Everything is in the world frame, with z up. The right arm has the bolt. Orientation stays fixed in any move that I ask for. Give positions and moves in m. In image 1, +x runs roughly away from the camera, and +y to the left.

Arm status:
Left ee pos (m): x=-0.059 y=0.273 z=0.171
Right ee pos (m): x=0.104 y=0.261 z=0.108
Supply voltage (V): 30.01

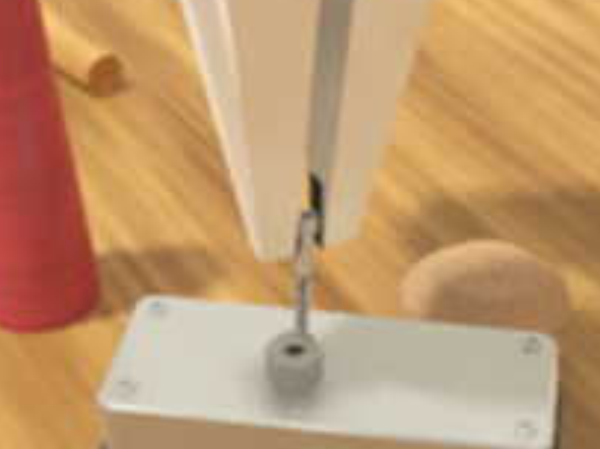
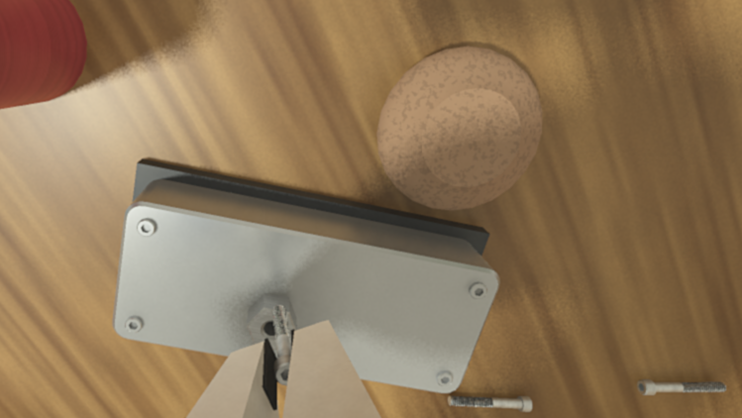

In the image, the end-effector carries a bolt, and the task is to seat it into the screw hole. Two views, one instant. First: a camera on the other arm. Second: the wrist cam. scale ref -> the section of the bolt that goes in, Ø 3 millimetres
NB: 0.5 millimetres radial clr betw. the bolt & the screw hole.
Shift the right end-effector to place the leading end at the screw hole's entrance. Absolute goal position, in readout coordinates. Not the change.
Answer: x=0.099 y=0.263 z=0.108
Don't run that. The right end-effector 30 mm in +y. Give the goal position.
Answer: x=0.104 y=0.291 z=0.108
